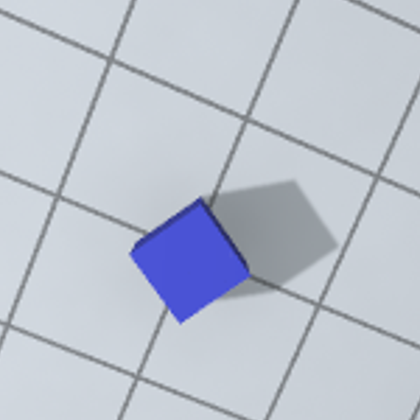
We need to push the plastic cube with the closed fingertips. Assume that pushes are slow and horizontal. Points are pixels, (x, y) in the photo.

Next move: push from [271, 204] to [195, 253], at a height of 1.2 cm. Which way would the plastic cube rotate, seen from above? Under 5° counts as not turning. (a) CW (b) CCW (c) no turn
c
